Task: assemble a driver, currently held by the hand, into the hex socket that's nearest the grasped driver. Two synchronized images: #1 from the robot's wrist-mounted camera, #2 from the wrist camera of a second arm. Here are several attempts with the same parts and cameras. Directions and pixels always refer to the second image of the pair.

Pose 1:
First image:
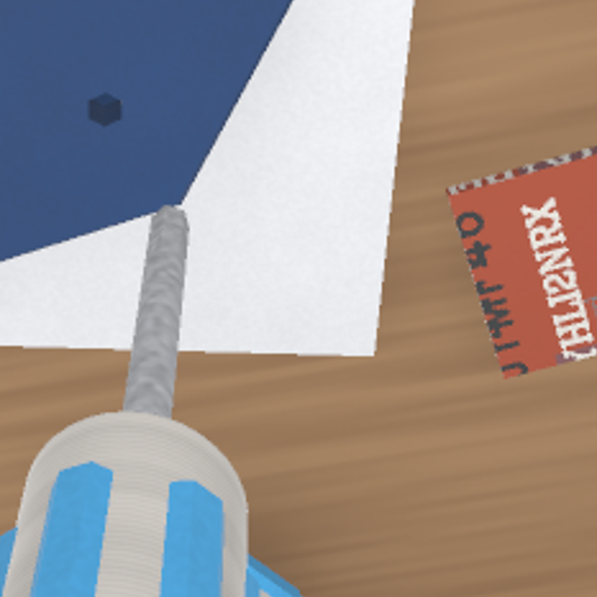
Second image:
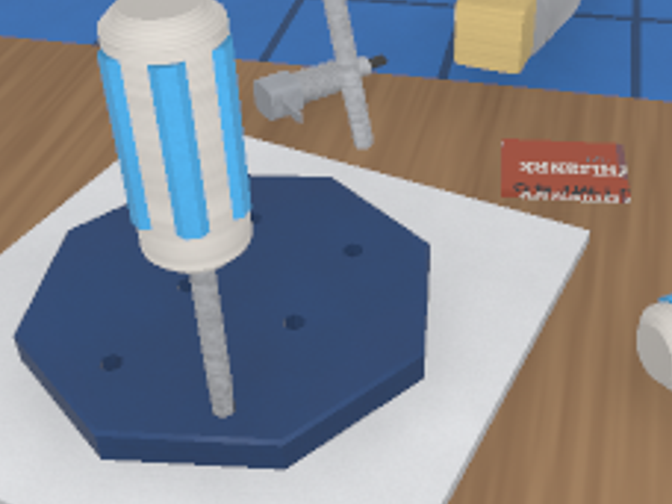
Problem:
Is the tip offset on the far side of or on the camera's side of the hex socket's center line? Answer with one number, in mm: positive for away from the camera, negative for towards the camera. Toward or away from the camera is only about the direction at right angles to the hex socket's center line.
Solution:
+6.5

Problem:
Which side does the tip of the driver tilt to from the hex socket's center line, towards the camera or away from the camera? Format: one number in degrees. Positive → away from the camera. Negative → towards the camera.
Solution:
+3

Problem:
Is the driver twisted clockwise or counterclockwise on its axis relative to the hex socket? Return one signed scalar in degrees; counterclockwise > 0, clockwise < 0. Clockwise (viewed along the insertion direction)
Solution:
+17

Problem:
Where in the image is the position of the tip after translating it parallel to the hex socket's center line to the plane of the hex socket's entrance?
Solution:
[366, 231]

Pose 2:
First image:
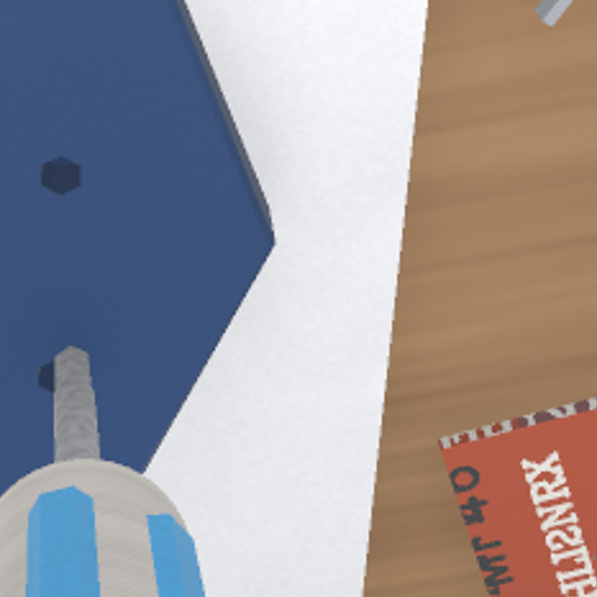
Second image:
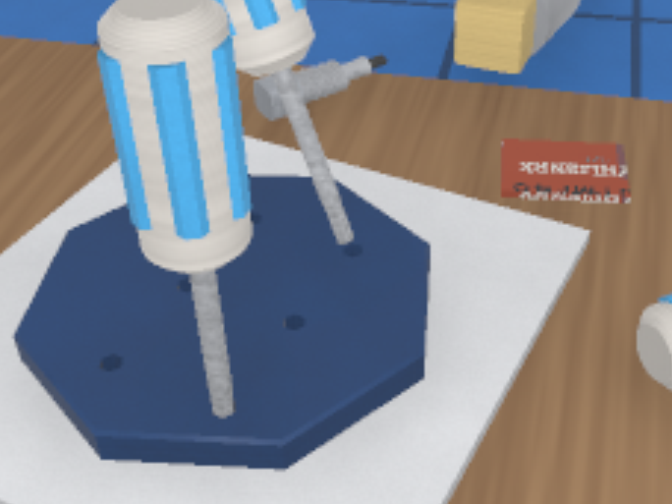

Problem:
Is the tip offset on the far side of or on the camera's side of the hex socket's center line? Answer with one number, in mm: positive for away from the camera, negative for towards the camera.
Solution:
+2.7

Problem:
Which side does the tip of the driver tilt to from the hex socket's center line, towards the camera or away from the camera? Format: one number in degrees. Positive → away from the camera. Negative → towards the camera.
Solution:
-12

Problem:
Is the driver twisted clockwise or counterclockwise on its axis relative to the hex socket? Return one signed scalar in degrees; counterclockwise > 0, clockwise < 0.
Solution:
+6

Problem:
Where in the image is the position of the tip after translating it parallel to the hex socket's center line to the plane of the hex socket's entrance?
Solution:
[346, 242]

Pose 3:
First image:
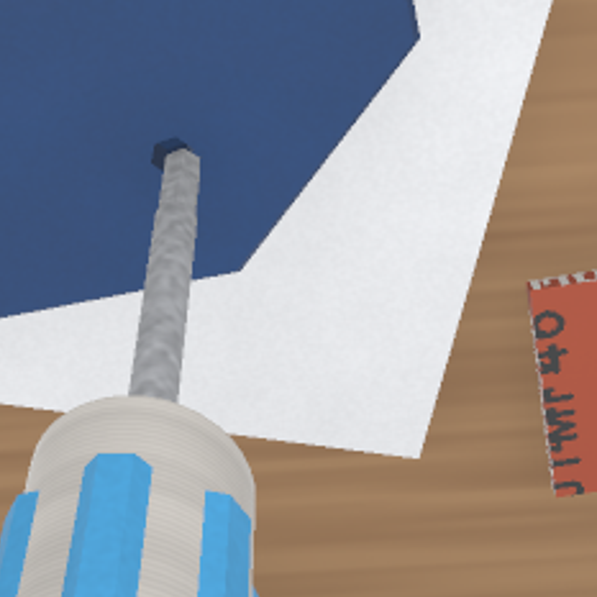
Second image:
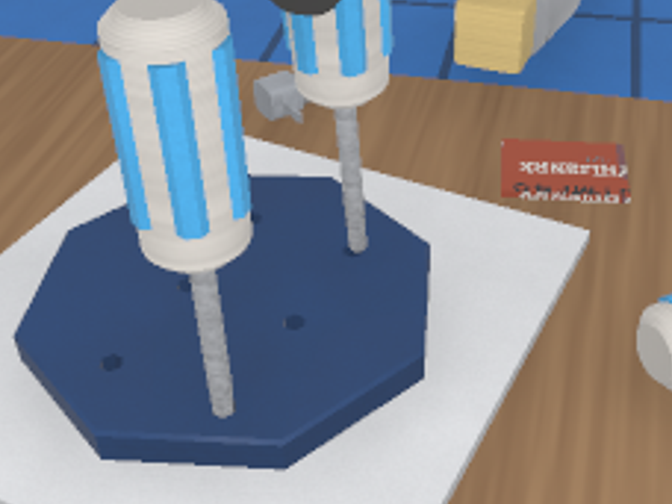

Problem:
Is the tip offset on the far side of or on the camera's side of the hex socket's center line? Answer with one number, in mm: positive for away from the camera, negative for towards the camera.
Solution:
+0.9

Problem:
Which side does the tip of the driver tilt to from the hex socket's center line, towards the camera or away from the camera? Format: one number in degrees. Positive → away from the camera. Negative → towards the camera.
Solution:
+7

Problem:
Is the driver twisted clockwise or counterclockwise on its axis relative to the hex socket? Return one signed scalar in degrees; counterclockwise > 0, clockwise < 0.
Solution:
+9

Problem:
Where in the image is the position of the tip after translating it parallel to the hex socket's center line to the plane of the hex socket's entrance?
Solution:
[358, 247]

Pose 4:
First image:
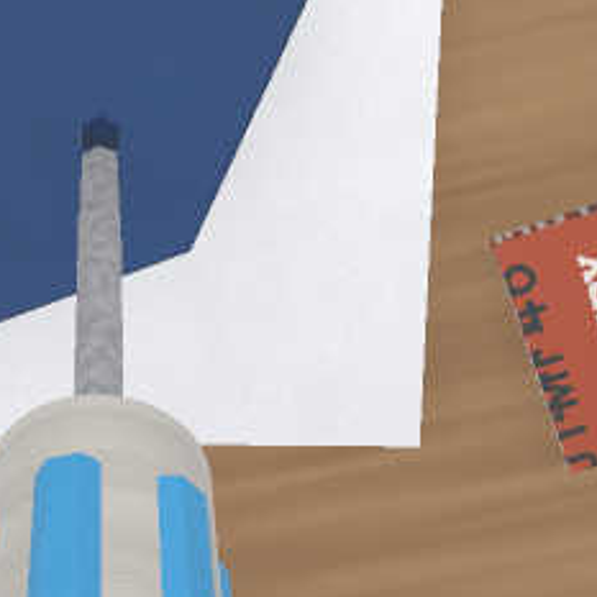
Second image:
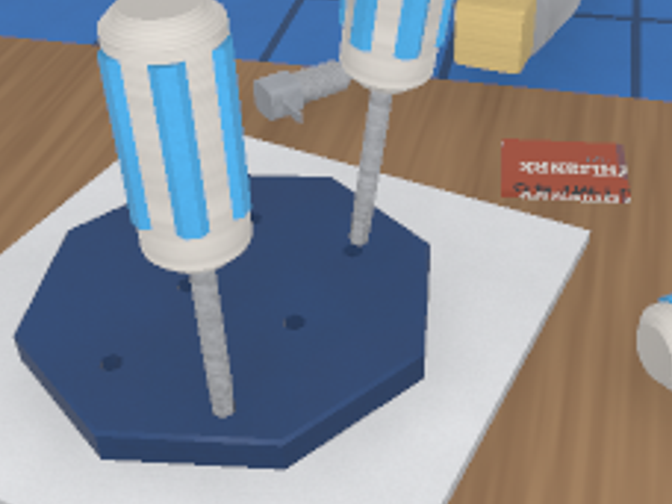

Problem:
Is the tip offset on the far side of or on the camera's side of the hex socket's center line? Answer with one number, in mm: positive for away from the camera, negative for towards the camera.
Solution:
-0.7

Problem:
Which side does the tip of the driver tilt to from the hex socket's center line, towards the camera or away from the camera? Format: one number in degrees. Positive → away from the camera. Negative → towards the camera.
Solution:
+4

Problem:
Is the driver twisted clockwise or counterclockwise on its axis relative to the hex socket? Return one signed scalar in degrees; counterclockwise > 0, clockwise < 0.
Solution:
+7

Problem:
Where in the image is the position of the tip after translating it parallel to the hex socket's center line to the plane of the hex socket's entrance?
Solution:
[358, 252]
